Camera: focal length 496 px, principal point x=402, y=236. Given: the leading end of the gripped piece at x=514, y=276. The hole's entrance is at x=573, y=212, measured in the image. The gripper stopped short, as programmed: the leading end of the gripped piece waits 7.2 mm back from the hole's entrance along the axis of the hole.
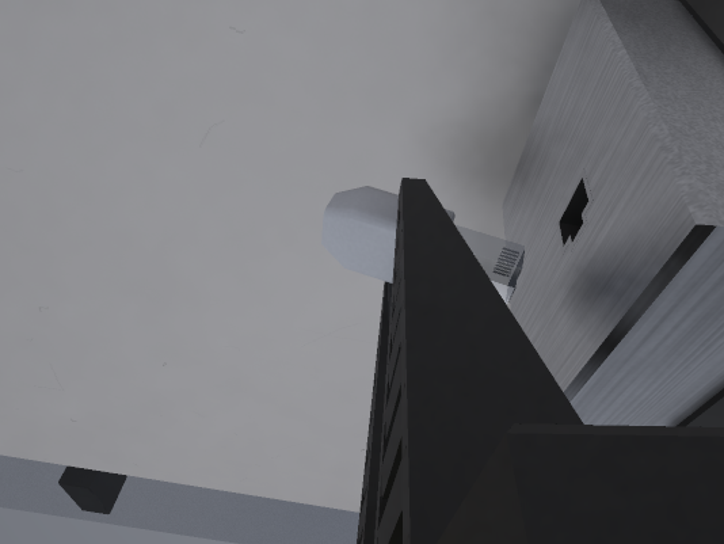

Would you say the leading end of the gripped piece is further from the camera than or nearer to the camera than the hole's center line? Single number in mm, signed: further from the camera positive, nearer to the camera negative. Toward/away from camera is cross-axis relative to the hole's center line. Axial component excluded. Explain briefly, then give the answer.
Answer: Tip at x=514, y=276, hole at x=573, y=212
Gap along the axis ≈ 7.2 mm
Pushed straight in, it lands at x=549, y=282
Its miss has a component of 10.5 px further from the camera
Scale that way ≈ 1.83 px/mm
Offset = 10.5 / 1.83 = 5.7 mm
Answer: 5.7
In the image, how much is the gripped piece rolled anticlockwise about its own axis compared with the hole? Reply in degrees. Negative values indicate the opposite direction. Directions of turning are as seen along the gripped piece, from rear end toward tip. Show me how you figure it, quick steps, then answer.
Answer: Across its tip, its midline runs from x=506, y=295 to x=524, y=257
Matched to the hole, that would run from x=506, y=294 to x=524, y=257
So it's rolled about 2° anticlockwise
Answer: 2
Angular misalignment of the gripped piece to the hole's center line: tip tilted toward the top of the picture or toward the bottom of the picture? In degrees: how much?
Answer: Down, 7 degrees
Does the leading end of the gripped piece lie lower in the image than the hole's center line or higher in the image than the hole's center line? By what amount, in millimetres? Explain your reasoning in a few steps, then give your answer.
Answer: Tip at x=514, y=276, hole at x=573, y=212
Gap along the axis ≈ 7.2 mm
Pushed straight in, it lands at x=549, y=282
Its miss has a component of 73.0 px toward the bottom of the picture
Scale that way ≈ 5.12 px/mm
Offset = 73.0 / 5.12 = 14.3 mm
Answer: Lower, 14.3 mm
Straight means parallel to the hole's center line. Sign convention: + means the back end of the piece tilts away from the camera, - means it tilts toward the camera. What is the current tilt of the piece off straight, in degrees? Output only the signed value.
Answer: +8
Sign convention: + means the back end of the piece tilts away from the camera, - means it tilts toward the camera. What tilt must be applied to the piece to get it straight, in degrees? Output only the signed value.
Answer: -8
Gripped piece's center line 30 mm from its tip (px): x=373, y=233
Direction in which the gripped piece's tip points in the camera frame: [0.95, 0.29, -0.09]
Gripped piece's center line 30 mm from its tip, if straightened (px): x=367, y=252
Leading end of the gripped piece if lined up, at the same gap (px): x=535, y=206
